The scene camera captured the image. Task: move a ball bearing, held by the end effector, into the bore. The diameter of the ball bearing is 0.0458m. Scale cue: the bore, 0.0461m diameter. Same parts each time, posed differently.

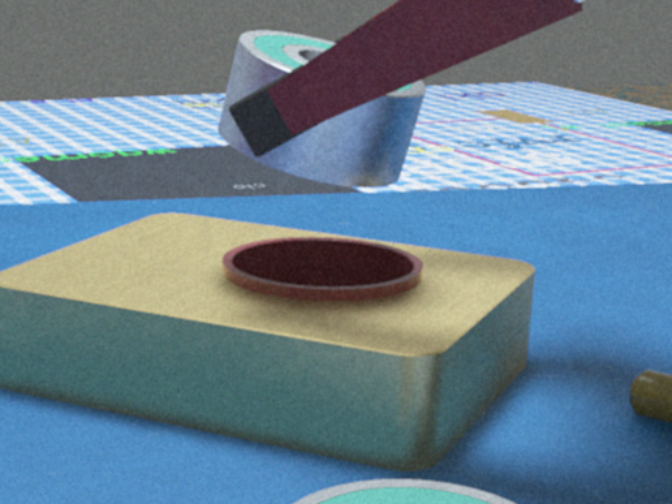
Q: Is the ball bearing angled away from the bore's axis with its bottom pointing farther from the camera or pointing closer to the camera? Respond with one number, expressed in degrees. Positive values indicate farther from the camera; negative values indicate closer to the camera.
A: +6
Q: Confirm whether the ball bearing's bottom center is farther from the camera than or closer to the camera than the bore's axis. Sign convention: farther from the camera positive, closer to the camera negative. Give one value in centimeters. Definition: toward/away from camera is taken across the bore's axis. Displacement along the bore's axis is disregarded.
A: -0.45
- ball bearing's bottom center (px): x=309, y=150
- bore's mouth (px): x=322, y=261
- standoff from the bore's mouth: 2.87 cm

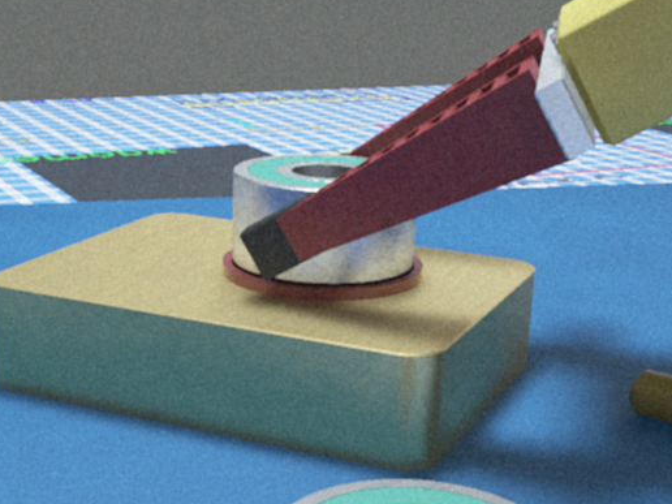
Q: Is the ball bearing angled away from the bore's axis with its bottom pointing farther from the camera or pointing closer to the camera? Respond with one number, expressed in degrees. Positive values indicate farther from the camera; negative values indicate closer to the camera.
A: 0
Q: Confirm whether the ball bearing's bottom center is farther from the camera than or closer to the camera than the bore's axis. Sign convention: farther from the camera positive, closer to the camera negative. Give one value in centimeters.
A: 0.00
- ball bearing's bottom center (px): x=322, y=258
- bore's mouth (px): x=322, y=261
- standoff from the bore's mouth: 0.08 cm

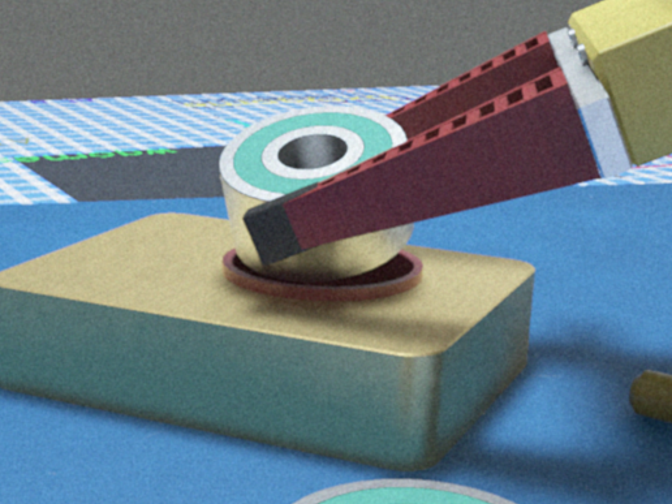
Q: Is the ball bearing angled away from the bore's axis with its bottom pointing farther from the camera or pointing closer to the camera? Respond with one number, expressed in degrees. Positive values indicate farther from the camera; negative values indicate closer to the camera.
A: +19
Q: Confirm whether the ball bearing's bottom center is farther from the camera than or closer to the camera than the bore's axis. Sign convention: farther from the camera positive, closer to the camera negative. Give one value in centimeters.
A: +0.01
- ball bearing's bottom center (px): x=323, y=228
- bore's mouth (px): x=322, y=261
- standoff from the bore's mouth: 0.84 cm

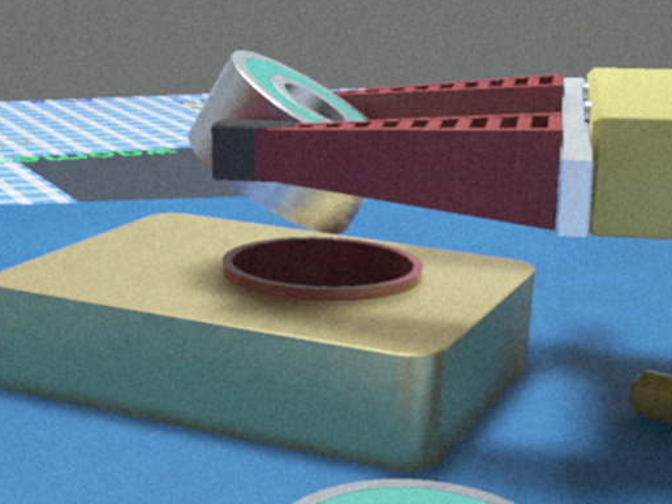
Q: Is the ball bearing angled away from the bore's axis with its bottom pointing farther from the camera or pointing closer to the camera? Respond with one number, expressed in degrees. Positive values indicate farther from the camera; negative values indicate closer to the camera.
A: +6
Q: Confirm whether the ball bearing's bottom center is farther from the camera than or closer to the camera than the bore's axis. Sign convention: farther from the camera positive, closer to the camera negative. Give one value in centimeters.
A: -0.12
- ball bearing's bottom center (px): x=269, y=179
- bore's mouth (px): x=322, y=261
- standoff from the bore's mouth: 2.07 cm

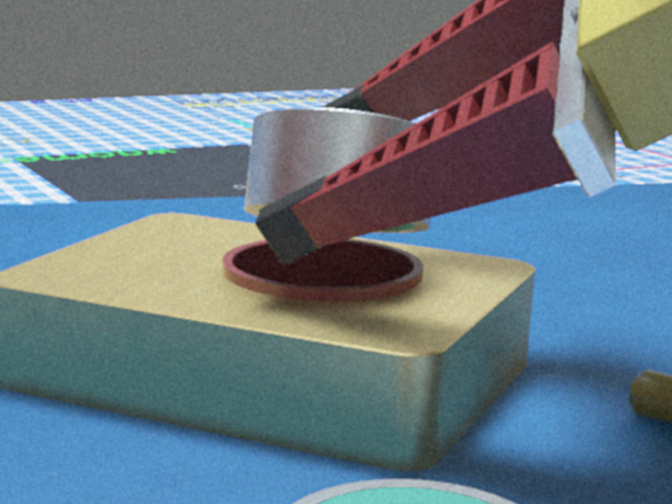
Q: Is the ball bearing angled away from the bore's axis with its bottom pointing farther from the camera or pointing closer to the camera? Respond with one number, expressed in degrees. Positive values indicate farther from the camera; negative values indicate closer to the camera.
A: -20
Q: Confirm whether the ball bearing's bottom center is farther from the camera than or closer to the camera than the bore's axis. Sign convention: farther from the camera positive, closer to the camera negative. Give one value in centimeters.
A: -0.62
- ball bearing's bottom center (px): x=336, y=219
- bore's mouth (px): x=322, y=261
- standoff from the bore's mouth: 1.25 cm

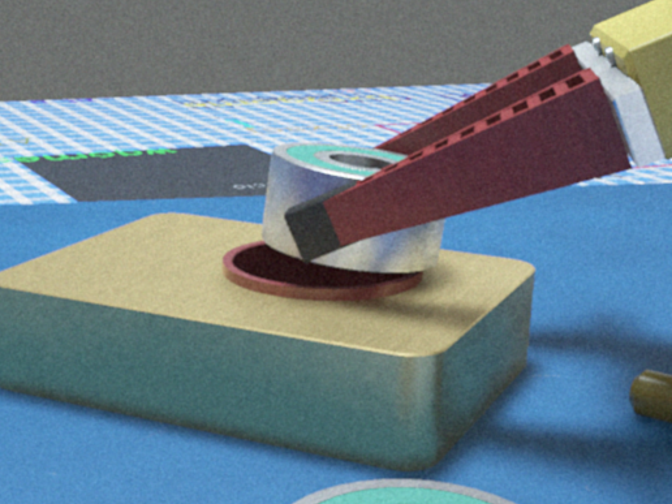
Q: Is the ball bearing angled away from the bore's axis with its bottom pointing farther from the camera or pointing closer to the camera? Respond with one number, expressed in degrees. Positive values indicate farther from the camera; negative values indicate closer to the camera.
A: -1
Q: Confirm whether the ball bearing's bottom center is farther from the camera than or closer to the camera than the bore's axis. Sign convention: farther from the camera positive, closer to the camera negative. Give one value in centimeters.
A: +0.55
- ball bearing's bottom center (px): x=349, y=246
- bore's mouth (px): x=322, y=261
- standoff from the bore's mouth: 0.26 cm
